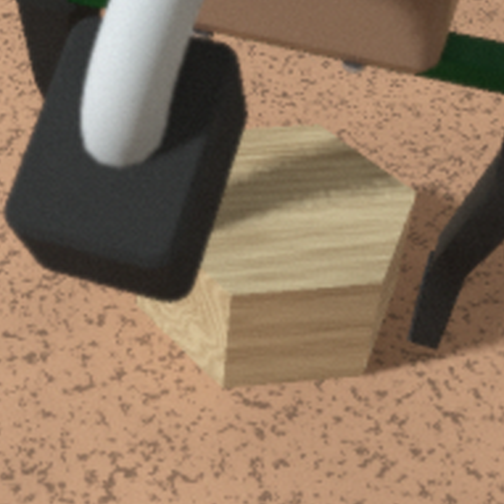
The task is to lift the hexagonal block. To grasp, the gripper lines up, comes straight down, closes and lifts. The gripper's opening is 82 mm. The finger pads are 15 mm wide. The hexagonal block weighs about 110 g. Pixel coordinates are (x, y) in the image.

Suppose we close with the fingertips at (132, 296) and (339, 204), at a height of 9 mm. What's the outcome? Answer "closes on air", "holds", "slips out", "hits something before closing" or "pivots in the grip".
holds
